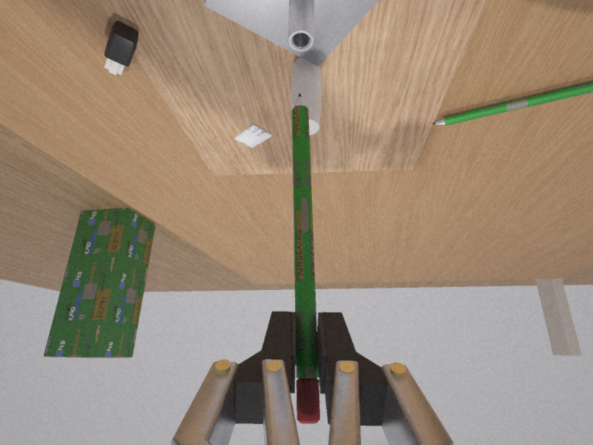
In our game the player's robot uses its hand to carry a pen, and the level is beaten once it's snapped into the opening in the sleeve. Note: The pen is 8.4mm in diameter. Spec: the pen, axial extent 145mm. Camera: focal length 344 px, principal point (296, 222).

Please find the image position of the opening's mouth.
(301, 41)

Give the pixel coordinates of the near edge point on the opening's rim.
(301, 34)

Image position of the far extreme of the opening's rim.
(300, 48)

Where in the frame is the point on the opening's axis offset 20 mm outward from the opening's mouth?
(300, 70)

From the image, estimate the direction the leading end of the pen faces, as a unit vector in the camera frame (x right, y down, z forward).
[-0.02, -0.93, 0.36]

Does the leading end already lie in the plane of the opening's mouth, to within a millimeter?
No

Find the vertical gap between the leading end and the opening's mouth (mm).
32.3

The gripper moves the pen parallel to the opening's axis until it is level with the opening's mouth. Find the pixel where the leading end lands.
(300, 46)

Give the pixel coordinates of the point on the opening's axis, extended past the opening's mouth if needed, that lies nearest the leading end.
(300, 89)

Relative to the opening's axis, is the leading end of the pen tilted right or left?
Left

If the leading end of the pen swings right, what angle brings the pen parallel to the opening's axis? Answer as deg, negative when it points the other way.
2

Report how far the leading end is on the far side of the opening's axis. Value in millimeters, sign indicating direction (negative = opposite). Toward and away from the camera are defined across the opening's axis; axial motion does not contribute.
3.0

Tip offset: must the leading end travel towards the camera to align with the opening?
Yes
